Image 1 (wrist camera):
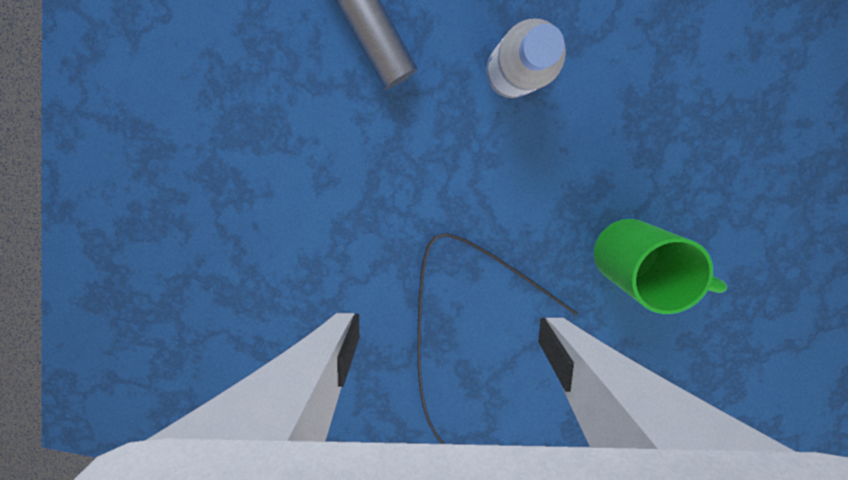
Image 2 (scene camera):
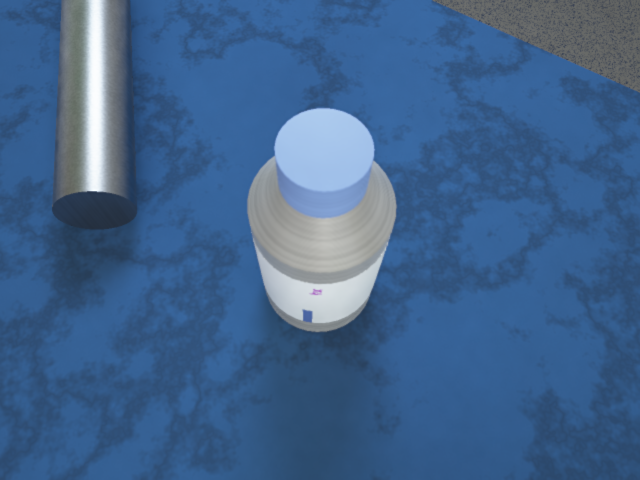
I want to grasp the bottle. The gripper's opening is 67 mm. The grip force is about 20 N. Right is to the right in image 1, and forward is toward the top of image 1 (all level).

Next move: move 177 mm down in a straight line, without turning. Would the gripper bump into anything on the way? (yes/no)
no
